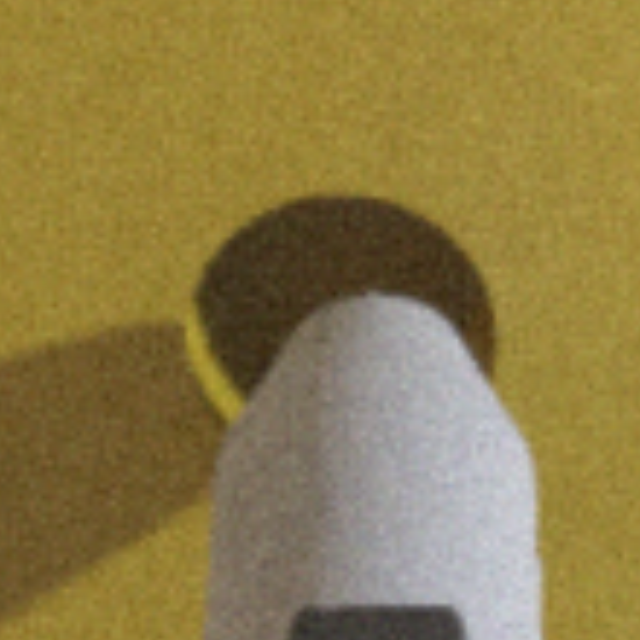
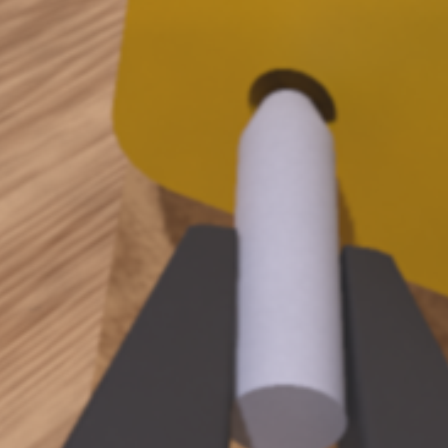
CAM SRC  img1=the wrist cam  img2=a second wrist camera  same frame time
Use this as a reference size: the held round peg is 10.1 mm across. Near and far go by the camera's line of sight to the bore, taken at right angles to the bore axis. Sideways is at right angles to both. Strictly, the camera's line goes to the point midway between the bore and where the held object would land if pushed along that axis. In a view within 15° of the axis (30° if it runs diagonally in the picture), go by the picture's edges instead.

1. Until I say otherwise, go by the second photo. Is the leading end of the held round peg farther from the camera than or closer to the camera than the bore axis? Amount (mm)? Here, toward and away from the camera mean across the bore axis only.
1.1 mm closer
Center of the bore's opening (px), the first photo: (341, 341)
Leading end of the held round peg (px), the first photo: (374, 365)
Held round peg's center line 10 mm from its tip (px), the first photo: (372, 570)
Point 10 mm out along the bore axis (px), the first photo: (334, 458)
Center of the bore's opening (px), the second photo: (291, 107)
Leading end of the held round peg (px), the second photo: (287, 111)
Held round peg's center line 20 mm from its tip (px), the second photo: (286, 243)
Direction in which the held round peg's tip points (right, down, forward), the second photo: [0.00, -0.63, 0.77]
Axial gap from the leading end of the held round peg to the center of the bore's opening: 2.4 mm
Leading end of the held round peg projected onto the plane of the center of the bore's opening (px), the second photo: (293, 99)
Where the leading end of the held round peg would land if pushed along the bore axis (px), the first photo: (375, 338)
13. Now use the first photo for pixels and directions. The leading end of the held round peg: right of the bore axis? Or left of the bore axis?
Right
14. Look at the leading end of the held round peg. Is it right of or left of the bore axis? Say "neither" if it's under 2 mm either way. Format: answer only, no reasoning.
neither
